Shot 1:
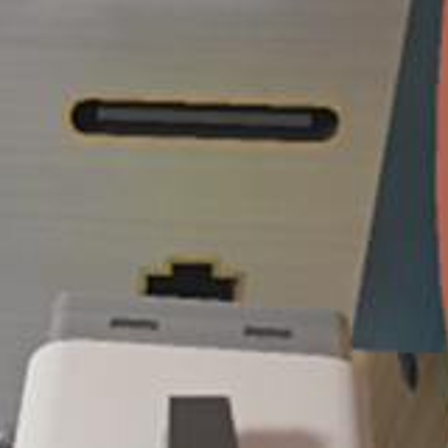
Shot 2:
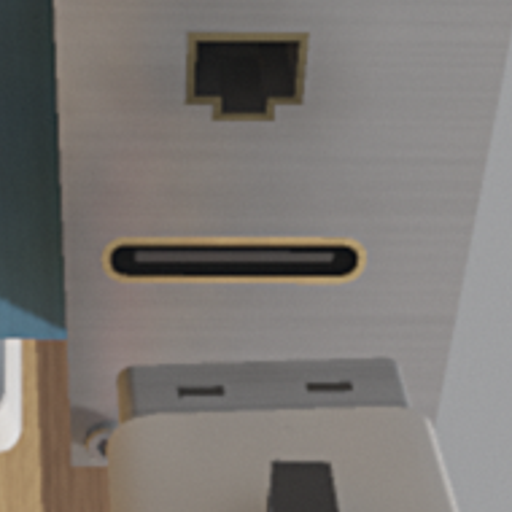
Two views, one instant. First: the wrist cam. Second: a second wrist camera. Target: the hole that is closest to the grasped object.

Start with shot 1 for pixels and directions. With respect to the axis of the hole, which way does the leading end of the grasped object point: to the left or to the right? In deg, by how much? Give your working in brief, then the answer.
Leading end at (200, 316)
10 mm back along its center line: (197, 374)
If it were straight, that would be at (202, 375)
The difference has a component of 4.6 px to the left
At about 9.54 px/mm, that's 4.6 / 9.54 = 0.5 mm
Its back end leans asin(0.5 / 10) = 3° that way, so its leading end points to the right
Answer: right, 3 deg
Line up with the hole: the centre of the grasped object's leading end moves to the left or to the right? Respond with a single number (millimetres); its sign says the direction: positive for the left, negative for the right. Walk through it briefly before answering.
Leading end at (200, 316), hole at (204, 120)
Gap along the axis ≈ 31.0 mm
Pushed straight in, it lands at (195, 160)
Its miss has a component of 9.9 px to the left
Scale that way ≈ 8.16 px/mm
Offset = 9.9 / 8.16 = 1.2 mm
Answer: -1.2
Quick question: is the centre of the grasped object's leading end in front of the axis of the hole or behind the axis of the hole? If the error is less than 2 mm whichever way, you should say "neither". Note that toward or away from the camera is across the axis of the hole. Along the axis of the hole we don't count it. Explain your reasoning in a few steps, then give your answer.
Shot 1: leading end at (200, 316), hole at (204, 120)
Shot 2: leading end at (258, 376), hole at (234, 260)
Let g be the gap along the axis, d the offset away from shot 1's camera, and s the offset to the right in shot 1
s ≈ -1.2 mm
In shot 1 it looks 20.9 mm out along the axis: 0.52 g + 0.85 d + 0.01 s = 20.9
In shot 2 it looks 13.1 mm out along the axis: 0.57 g - 0.82 d - 0.03 s = 13.1
Solving: g = 31.0 mm, d = 5.6 mm
Answer: behind
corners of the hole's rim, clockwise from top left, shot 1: (71, 97), (340, 106), (335, 143), (71, 135)
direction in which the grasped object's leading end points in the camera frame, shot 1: [0.09, -0.69, 0.72]
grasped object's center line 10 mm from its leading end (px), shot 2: (269, 435)
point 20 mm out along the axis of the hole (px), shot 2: (244, 355)
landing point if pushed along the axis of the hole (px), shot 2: (241, 223)
